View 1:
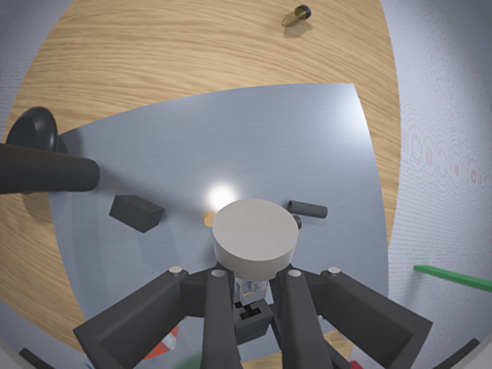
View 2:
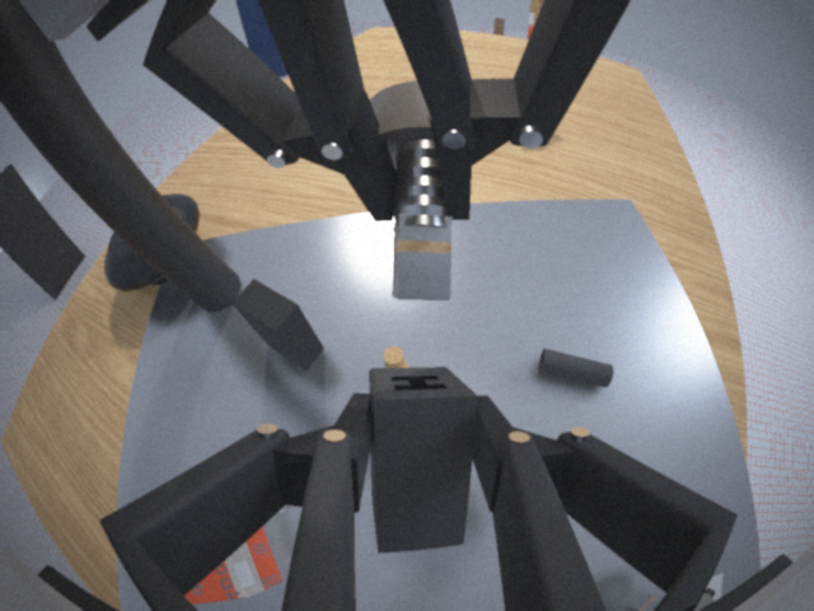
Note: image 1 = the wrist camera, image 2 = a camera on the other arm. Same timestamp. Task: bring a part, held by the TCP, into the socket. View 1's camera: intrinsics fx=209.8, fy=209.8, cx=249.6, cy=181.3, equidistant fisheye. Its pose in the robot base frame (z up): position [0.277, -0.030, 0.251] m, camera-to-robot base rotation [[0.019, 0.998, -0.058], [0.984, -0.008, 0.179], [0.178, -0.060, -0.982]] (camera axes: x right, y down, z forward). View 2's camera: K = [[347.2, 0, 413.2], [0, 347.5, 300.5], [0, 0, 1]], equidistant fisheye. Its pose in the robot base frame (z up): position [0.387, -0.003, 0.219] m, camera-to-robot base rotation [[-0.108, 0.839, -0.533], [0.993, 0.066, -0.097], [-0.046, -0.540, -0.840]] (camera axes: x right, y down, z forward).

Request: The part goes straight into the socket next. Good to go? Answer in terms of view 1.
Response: Yes. It's lined up and straight, so slide it straight in.

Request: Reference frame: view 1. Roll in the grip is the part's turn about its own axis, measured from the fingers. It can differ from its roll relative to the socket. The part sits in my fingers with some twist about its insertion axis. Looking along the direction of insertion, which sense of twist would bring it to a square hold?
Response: Clockwise

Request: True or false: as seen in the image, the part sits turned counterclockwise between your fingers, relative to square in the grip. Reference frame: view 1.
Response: True

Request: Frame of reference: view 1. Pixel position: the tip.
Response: (249, 292)

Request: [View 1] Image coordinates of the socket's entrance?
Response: (247, 308)

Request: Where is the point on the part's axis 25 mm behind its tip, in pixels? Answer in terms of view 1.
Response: (251, 269)

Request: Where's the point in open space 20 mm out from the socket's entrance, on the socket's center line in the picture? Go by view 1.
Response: (248, 295)

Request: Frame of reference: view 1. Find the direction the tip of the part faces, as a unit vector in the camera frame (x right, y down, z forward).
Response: [-0.05, 0.85, 0.53]

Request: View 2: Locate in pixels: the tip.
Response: (419, 299)

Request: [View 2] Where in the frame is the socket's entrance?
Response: (417, 382)

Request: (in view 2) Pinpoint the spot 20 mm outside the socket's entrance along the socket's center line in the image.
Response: (419, 313)

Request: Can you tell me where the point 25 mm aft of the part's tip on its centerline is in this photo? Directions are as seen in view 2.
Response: (421, 210)

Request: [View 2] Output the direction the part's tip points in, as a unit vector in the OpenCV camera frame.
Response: [-0.02, 1.00, 0.04]

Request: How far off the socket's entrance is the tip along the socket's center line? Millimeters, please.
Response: 23.9 mm

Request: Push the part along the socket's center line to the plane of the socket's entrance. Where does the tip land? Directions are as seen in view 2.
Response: (417, 382)

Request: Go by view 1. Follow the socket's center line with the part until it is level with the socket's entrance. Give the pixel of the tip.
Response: (247, 308)

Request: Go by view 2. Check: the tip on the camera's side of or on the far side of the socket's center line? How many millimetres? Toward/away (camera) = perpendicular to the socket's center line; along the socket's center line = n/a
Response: 0.1 mm to the camera's side

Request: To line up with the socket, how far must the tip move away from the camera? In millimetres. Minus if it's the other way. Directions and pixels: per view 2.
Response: 0.1
